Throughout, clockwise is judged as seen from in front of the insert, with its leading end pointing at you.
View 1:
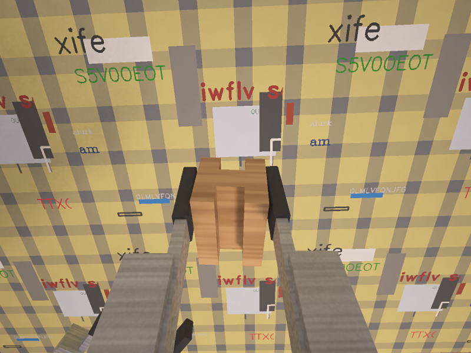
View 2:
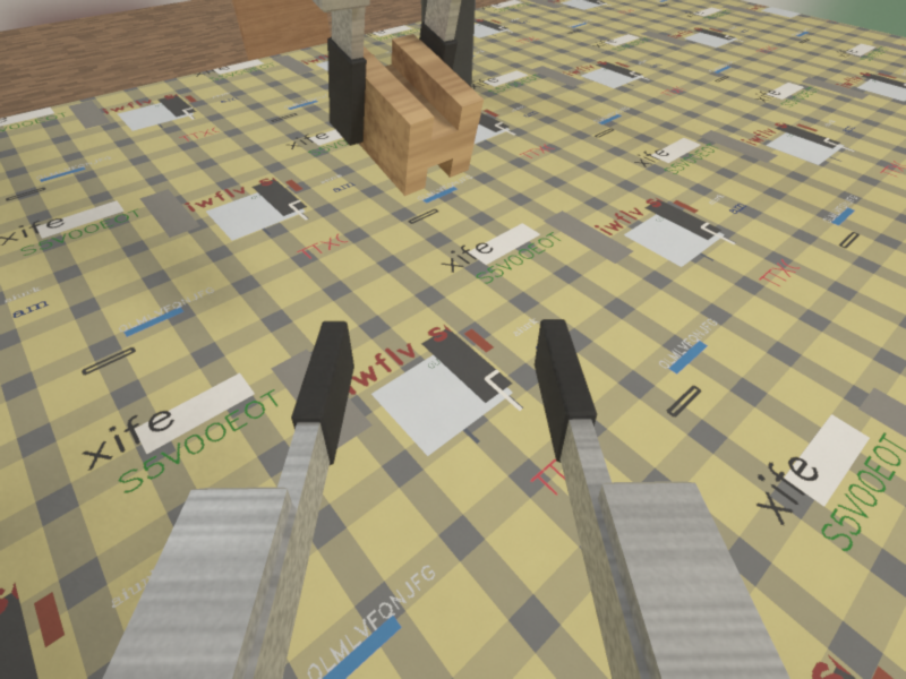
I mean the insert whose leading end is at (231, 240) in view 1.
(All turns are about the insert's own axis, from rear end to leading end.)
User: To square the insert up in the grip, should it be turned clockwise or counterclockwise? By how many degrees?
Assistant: 3.3° clockwise
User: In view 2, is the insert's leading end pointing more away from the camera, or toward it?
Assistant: toward
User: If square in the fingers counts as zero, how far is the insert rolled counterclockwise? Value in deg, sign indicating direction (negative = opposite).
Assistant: 3.3
